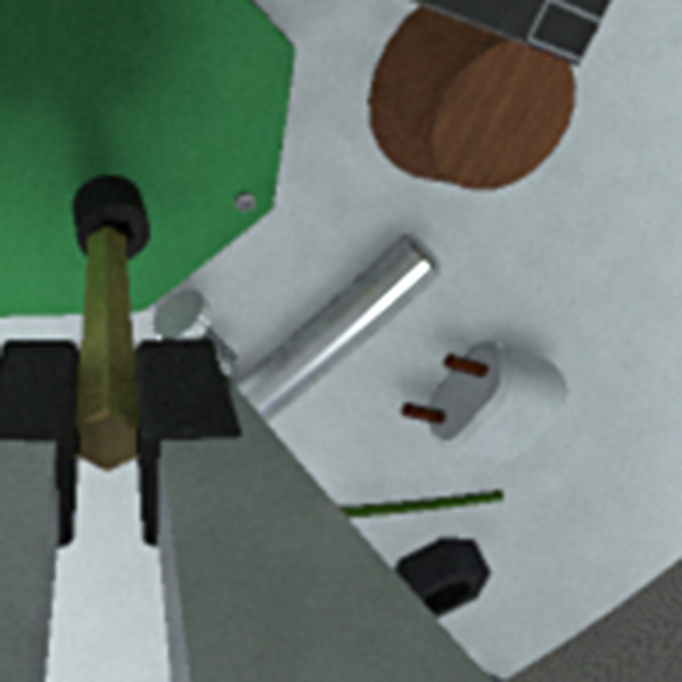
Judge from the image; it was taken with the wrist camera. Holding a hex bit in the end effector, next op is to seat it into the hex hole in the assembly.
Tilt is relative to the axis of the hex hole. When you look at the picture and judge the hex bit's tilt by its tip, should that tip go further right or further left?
The tip should go further left.
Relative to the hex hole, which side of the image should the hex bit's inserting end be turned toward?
Left
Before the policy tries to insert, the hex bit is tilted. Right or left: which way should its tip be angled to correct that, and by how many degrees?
Left, 3 degrees
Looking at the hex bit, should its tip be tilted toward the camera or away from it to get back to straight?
toward
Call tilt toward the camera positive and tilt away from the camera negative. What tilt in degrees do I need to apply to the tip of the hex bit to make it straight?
+22°
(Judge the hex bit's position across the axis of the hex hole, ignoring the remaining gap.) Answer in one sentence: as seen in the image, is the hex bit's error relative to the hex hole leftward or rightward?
Its error is leftward.
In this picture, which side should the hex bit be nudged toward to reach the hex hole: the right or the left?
It should be nudged toward the right.
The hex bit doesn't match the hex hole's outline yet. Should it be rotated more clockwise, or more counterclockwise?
It should be rotated more counterclockwise.
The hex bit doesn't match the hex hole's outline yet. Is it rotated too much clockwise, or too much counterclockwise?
It's rotated too much clockwise.
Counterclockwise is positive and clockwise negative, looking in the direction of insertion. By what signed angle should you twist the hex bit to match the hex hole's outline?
+21°
